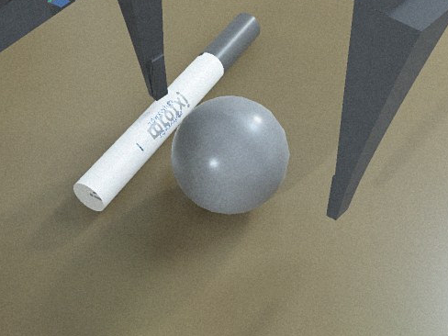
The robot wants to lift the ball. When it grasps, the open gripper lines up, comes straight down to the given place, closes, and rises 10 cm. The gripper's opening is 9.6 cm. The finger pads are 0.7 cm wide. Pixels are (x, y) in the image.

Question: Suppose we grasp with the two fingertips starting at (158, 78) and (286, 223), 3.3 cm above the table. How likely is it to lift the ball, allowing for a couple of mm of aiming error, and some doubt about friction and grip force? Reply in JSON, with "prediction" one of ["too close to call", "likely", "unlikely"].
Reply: {"prediction": "too close to call"}
